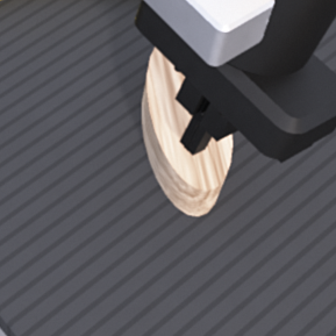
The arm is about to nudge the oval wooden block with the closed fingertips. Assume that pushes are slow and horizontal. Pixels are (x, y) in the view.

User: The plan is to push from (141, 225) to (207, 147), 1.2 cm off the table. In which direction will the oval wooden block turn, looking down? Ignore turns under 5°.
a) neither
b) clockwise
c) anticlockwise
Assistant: c
